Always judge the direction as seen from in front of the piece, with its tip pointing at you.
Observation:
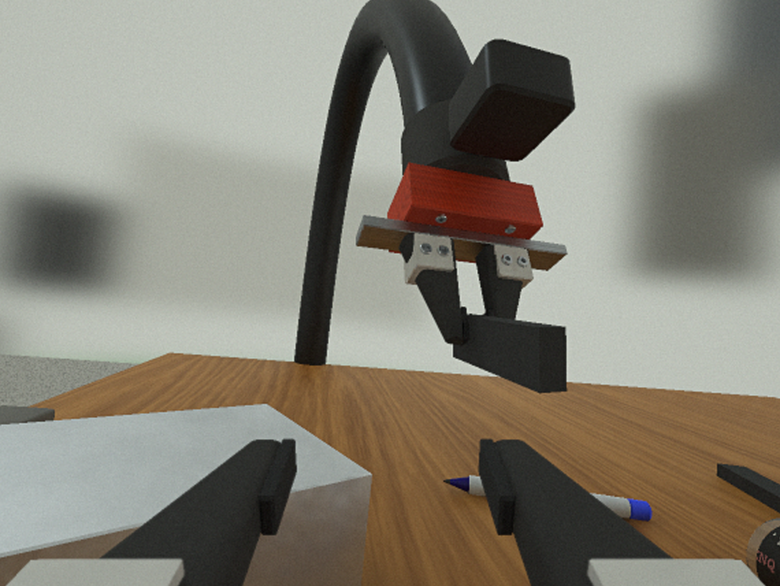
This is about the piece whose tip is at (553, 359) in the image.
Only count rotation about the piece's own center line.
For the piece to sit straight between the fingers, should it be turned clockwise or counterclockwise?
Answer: Clockwise
